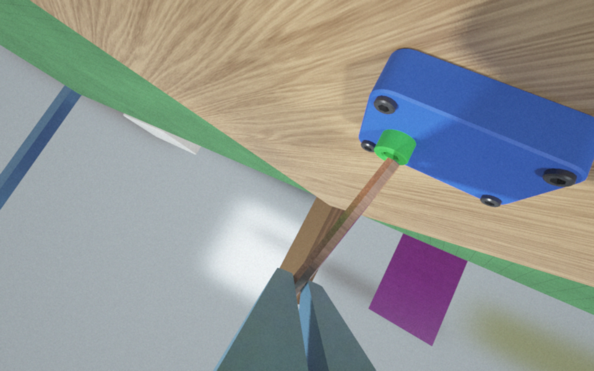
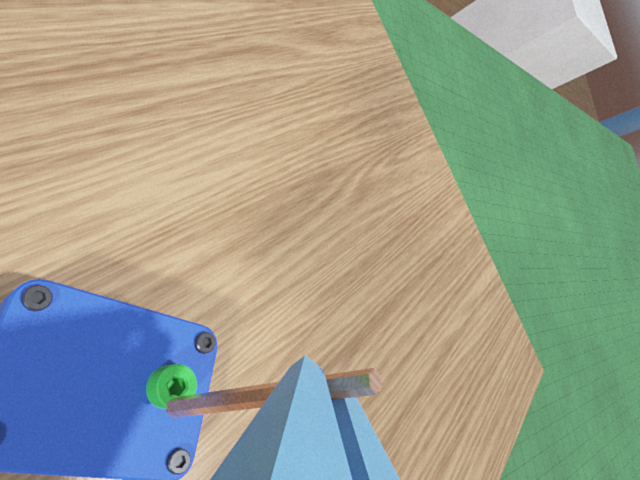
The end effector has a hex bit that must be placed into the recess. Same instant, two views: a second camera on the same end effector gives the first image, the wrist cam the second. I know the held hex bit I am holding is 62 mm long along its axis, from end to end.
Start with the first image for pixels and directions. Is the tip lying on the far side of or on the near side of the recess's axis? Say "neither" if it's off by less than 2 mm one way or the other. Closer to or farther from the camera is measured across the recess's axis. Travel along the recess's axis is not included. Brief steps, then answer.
The first image: tip at [393, 161], recess at [390, 157]
The second image: tip at [172, 407], recess at [177, 386]
Let g be the gap along the axis, d the offset away from the first image's camera, and s the offset to the right in the first image
s ≈ 1.8 mm
In the first image it looks 0.9 mm out along the axis: 0.93 g + 0.37 d = 0.9
In the second image it looks 5.3 mm across the axis (down is positive): -0.99 d - 0.17 s = 5.3
Solving: g = 3.2 mm, d = -5.7 mm
Answer: Near side
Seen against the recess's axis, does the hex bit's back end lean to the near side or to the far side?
Far side
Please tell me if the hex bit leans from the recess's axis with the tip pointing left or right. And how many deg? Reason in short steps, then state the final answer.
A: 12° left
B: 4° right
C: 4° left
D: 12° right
Tip at [393, 161]
30 mm back along its center line: [335, 235]
If it were straight, that would be at [352, 247]
The difference has a component of 20.7 px left
At about 3.31 px/mm, that's 20.7 / 3.31 = 6.3 mm
Its back end leans asin(6.3 / 30) = 12° that way, so its tip points right
Answer: D
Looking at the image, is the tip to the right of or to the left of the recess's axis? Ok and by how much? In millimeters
1.8 mm right
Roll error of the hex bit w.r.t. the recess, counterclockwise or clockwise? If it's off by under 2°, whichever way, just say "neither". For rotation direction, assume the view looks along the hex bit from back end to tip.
Clockwise
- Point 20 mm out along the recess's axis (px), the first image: [364, 209]
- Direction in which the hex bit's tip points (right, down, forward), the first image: [0.62, -0.78, 0.00]
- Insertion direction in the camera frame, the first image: [0.47, -0.87, 0.16]
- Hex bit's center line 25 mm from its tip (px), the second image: [240, 398]
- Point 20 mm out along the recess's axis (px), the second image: [214, 384]
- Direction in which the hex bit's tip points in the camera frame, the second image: [-0.82, 0.27, 0.51]
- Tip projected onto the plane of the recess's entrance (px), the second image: [167, 407]
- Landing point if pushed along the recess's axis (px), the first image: [398, 153]
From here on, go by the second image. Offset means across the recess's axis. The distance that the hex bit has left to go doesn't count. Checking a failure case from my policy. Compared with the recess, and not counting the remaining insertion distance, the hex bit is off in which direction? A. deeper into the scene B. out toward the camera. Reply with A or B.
B
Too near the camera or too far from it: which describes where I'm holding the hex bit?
Too near the camera.
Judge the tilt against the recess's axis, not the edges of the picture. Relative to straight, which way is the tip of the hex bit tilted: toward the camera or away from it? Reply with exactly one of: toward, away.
toward
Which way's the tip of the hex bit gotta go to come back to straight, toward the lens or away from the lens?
Away
